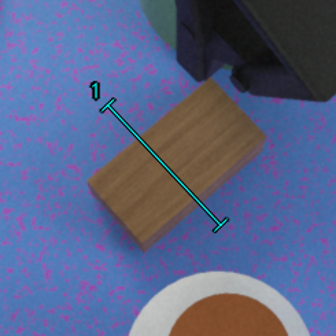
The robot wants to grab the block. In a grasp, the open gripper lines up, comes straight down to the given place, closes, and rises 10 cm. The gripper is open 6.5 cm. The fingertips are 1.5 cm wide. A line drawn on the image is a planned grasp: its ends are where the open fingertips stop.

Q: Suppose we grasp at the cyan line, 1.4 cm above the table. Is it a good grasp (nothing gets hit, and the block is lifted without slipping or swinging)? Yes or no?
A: Yes
